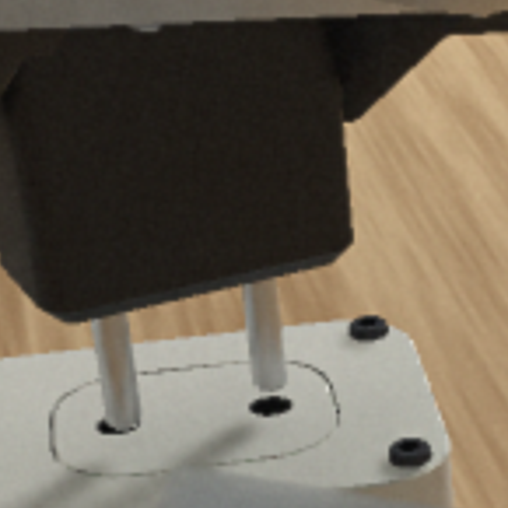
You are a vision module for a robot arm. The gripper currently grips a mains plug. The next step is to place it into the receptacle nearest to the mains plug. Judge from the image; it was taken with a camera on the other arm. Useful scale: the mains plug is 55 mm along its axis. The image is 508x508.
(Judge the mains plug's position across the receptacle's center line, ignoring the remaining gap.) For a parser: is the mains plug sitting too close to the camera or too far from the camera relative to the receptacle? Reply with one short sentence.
It is too close to the camera.
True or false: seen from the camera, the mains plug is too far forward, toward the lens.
True
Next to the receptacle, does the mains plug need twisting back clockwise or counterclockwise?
clockwise
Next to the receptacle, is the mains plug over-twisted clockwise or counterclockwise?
counterclockwise
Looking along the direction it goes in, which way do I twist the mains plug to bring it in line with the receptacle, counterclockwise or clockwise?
Twist it 16.9° clockwise.
